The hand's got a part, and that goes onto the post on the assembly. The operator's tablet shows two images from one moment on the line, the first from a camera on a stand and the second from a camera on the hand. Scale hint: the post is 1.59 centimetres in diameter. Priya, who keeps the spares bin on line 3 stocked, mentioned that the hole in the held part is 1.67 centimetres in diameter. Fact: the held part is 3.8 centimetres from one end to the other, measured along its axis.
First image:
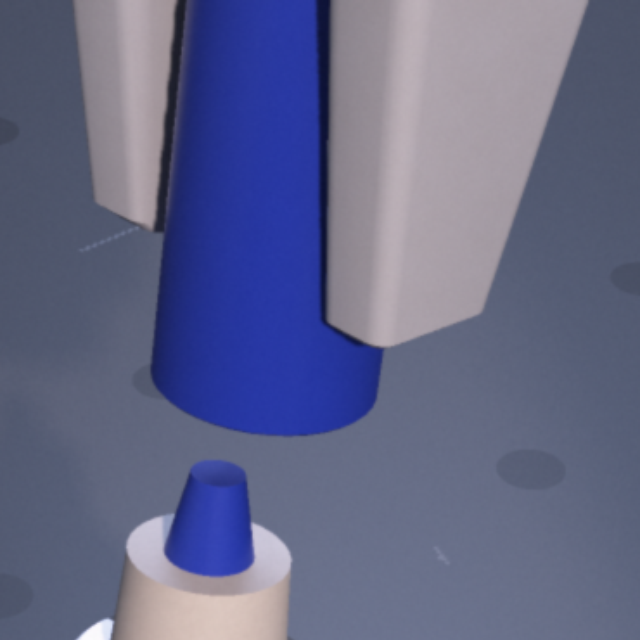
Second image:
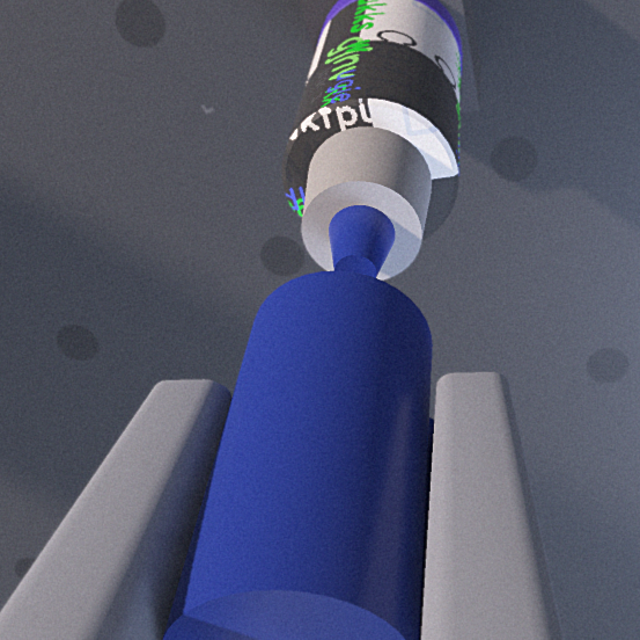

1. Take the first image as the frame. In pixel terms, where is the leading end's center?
(263, 383)

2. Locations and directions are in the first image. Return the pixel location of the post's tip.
(218, 473)

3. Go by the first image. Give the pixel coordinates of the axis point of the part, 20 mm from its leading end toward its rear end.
(290, 164)

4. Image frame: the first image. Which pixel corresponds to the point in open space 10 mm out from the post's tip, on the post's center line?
(230, 368)

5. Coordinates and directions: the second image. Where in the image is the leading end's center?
(343, 341)

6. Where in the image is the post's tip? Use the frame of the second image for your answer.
(355, 272)

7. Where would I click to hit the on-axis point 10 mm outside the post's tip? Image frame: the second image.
(346, 329)

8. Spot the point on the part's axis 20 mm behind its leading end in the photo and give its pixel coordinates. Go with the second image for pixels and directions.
(320, 483)

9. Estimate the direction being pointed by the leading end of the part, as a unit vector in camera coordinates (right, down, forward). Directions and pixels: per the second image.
[0.00, -0.61, 0.79]

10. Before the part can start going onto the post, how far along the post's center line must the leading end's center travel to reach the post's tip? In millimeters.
8 mm

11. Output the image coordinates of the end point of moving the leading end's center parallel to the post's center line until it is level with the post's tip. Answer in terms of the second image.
(350, 296)

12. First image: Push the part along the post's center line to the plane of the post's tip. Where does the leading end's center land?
(253, 466)

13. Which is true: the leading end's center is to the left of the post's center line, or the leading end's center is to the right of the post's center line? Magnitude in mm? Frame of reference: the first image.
3 mm right

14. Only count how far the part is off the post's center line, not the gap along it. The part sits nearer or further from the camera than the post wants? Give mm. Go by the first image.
Further, 2 mm.

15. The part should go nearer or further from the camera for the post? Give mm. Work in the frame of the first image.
Nearer, 2 mm.

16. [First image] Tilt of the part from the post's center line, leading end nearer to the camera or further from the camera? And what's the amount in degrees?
0°
